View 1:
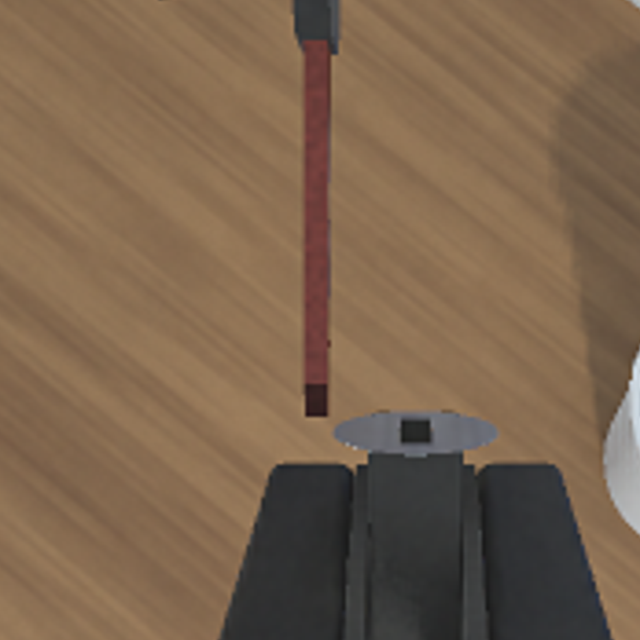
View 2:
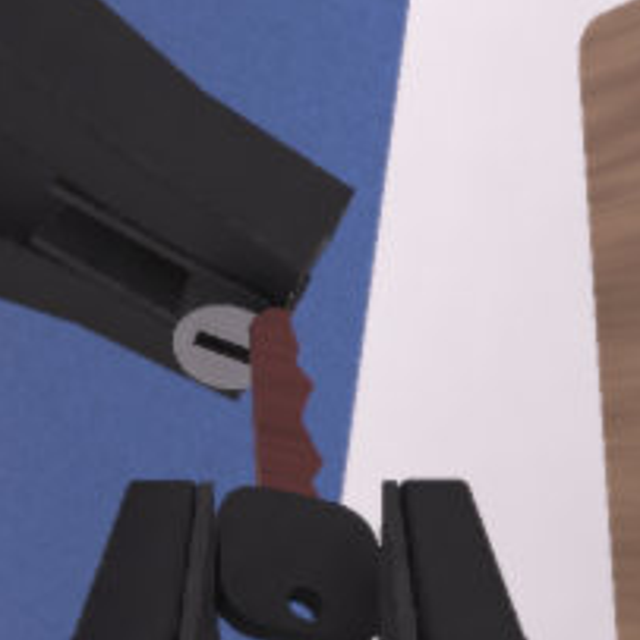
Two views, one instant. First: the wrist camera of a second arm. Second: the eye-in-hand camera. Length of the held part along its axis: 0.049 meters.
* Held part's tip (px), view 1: [317, 415]
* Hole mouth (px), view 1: [415, 432]
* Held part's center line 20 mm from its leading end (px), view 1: [317, 179]
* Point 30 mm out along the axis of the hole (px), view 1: [415, 59]
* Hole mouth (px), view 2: [226, 348]
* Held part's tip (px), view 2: [279, 314]
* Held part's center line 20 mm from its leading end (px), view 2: [287, 430]
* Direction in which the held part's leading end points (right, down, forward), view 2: [-0.06, -0.76, 0.65]
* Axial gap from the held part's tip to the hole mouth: 0.4 mm
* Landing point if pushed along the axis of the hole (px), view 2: [279, 312]
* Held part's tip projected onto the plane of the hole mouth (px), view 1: [317, 419]
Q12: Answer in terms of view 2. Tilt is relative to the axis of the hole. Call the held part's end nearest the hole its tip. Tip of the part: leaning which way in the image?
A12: Left
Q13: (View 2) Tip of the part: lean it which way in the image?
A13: Right
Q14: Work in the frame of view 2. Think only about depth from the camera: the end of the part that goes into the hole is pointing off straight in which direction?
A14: Toward the camera
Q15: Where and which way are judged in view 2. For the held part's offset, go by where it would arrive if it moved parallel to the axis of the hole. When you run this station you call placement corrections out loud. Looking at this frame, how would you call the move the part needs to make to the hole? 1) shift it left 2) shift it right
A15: 1
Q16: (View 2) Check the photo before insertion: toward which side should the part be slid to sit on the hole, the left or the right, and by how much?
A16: The left, 5.7 mm
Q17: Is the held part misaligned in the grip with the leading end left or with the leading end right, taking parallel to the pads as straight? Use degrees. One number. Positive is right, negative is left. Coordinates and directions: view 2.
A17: -3
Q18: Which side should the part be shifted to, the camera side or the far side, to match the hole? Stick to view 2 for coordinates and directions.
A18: The far side, 7.4 mm.
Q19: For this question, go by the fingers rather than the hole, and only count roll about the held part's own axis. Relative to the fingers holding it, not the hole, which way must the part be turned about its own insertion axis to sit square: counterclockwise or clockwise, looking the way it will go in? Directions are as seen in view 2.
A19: Counterclockwise
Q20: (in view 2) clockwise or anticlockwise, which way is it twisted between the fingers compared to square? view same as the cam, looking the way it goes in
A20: clockwise
